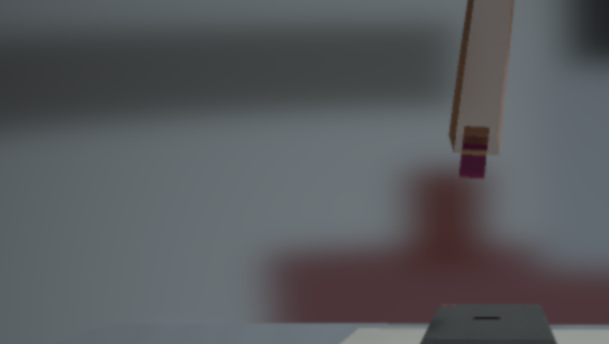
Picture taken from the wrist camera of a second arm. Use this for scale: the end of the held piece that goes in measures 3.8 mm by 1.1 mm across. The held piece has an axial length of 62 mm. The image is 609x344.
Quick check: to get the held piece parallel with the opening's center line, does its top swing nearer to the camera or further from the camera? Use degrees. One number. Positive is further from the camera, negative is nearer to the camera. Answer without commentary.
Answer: -18
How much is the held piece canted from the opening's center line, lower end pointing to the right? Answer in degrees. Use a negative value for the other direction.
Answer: -5
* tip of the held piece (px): (471, 176)
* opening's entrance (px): (486, 318)
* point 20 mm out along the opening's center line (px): (486, 189)
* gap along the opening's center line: 21.9 mm
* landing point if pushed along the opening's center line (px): (472, 320)
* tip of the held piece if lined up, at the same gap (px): (486, 177)
